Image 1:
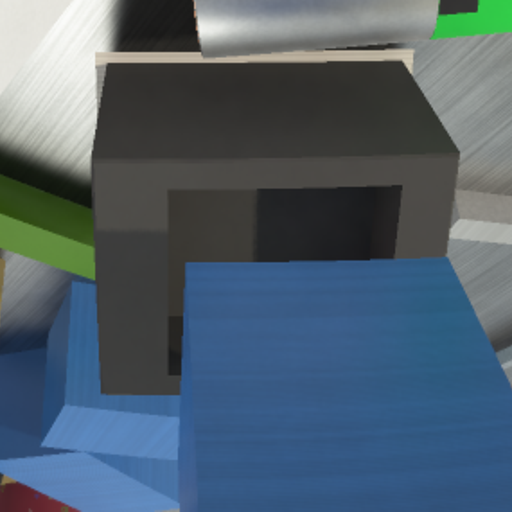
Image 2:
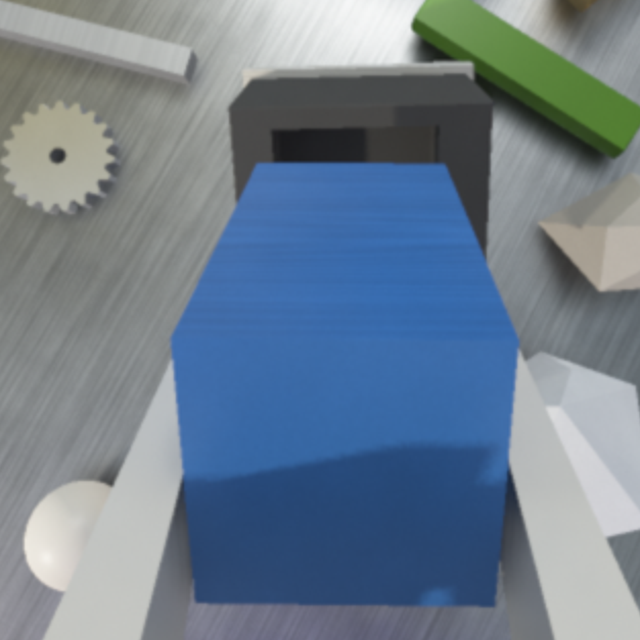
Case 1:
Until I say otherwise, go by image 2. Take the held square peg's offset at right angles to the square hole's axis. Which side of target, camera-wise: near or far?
Far.

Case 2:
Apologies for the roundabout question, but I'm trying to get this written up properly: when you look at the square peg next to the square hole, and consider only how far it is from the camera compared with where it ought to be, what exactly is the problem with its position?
It's too far from the camera

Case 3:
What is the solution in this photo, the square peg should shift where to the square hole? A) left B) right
B

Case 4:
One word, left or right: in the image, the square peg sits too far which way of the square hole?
left
